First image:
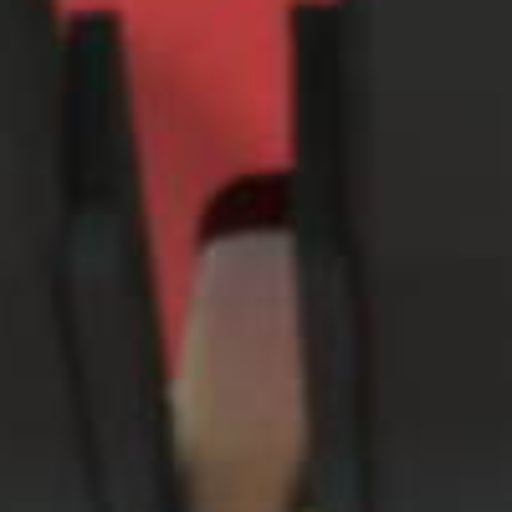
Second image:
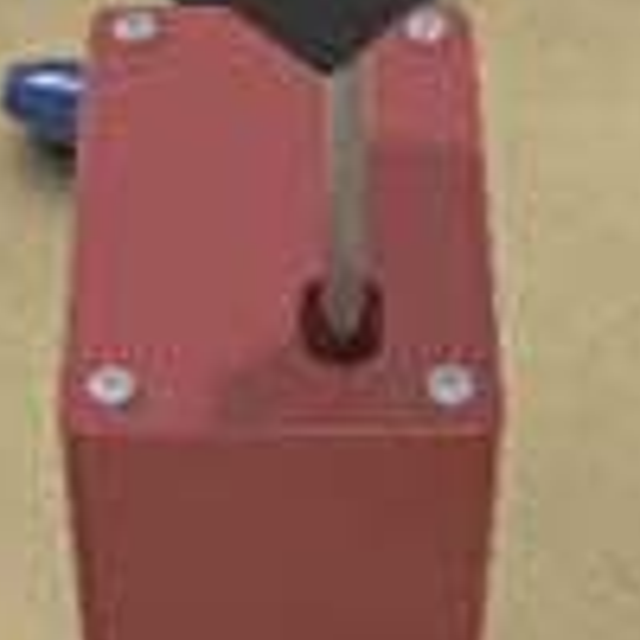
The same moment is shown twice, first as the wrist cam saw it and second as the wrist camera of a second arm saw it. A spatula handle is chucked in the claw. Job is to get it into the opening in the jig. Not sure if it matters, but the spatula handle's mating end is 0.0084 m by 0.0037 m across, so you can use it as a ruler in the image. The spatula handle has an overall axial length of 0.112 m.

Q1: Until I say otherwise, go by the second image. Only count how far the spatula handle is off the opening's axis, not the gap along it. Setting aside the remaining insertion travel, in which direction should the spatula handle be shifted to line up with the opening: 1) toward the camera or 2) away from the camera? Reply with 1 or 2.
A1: 2
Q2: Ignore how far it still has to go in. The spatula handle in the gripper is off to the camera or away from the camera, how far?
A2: To the camera, 2.0 mm.
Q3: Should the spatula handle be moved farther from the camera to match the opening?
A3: Yes
